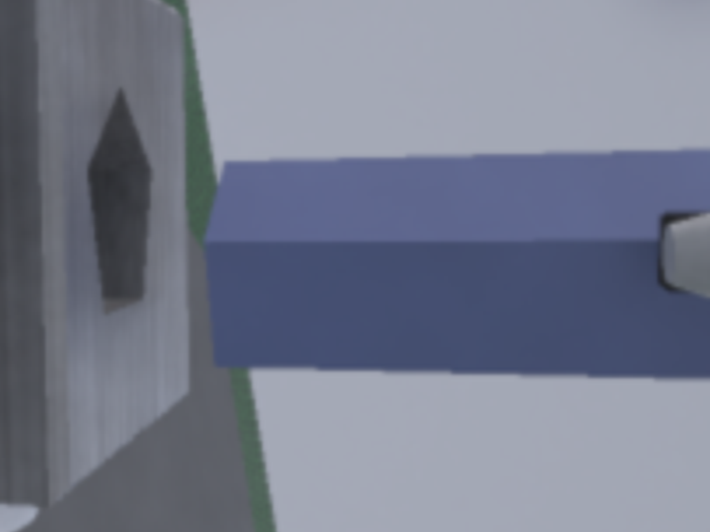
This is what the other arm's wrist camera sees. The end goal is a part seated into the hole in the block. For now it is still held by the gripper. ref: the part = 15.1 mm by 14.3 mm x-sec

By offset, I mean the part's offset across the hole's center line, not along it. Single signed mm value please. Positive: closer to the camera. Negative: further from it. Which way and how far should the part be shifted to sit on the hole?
9

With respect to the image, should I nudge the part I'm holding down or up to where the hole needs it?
up
